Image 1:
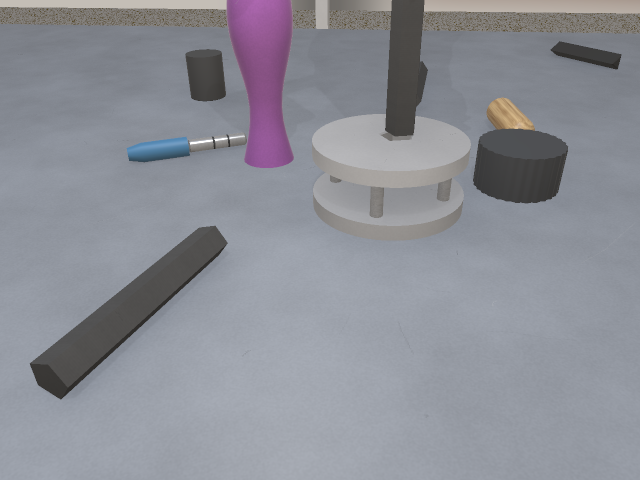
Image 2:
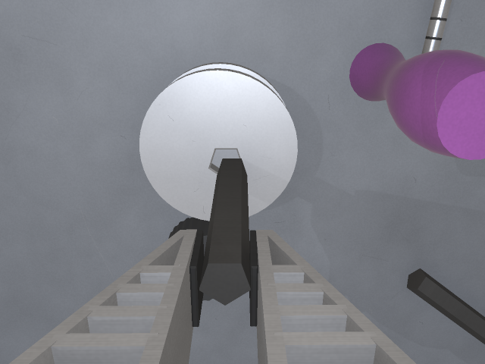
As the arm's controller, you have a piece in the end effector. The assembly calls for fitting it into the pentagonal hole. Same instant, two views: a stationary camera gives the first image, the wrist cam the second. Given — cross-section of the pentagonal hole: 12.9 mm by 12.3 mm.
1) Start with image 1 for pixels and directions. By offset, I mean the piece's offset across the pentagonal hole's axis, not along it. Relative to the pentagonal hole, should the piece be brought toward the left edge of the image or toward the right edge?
It should be brought toward the left edge.
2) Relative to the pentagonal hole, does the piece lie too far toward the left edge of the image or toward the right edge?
It lies too far toward the right edge.
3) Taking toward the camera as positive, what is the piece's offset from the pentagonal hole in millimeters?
-3.7 mm
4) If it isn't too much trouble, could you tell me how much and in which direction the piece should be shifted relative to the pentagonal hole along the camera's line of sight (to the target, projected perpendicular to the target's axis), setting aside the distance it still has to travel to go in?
3.7 mm toward the camera
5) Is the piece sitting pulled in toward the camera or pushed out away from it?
Pushed out away from the camera, 3.7 mm.
